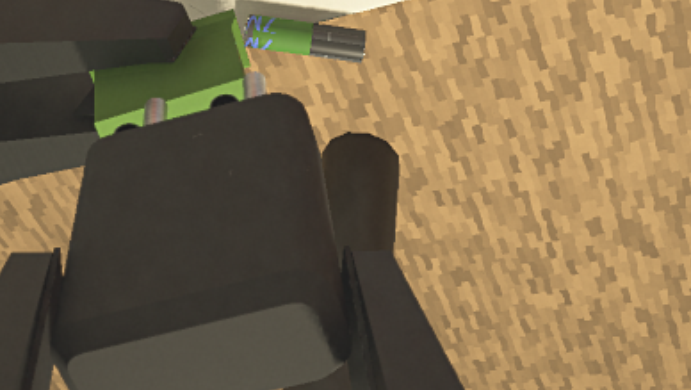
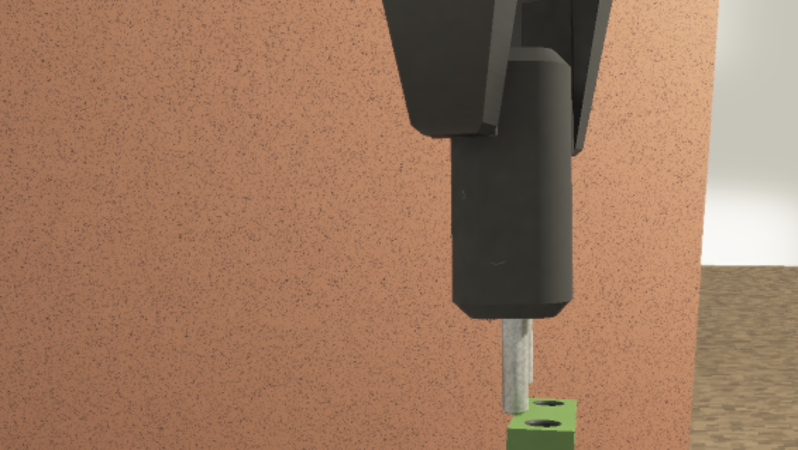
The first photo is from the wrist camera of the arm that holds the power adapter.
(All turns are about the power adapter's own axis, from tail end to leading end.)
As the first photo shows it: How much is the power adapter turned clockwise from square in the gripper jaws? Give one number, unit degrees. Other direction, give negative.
-18
